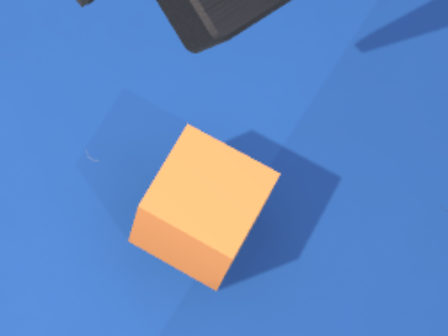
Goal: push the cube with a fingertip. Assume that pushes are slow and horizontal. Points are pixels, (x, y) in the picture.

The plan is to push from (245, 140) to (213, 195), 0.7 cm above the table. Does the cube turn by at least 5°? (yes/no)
no
